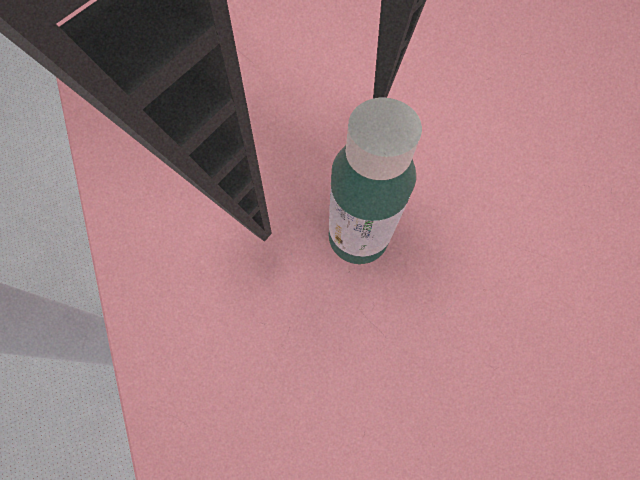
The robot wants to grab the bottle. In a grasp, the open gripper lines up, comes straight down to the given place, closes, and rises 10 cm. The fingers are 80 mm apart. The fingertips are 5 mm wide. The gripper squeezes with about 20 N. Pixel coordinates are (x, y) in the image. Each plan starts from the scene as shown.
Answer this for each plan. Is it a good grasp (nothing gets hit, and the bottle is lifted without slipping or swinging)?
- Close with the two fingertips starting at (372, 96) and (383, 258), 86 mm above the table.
Yes
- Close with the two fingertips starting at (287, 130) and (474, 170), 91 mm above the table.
Yes
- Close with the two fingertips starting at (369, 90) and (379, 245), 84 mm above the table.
Yes
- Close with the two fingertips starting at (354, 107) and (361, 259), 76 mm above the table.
Yes
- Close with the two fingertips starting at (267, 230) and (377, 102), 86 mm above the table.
No
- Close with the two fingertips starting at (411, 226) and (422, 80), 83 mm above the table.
No
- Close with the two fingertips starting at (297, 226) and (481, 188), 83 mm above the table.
No
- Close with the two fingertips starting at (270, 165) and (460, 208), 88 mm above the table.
No
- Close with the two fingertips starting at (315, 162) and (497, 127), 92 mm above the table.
Yes
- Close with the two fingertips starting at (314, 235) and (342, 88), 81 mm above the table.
No
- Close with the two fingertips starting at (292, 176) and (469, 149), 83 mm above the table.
Yes
